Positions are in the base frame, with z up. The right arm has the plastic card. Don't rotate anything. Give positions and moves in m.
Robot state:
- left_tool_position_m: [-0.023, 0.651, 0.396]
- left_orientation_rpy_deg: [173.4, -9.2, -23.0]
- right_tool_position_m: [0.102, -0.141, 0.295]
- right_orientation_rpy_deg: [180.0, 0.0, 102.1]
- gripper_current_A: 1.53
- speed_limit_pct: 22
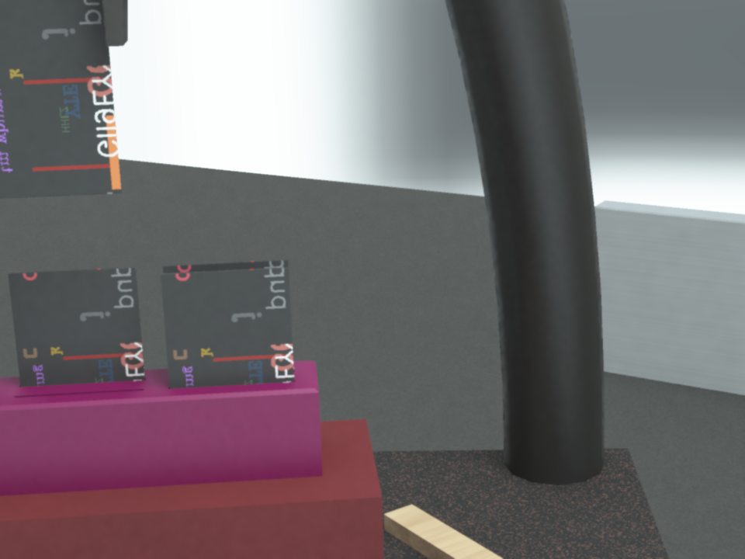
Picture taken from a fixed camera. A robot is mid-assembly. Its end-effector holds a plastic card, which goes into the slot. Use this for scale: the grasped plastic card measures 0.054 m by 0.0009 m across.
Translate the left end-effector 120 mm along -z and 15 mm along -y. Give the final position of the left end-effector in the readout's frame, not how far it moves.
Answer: [-0.023, 0.636, 0.276]
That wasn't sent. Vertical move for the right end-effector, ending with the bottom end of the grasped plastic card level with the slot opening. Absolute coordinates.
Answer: [0.102, -0.141, 0.206]
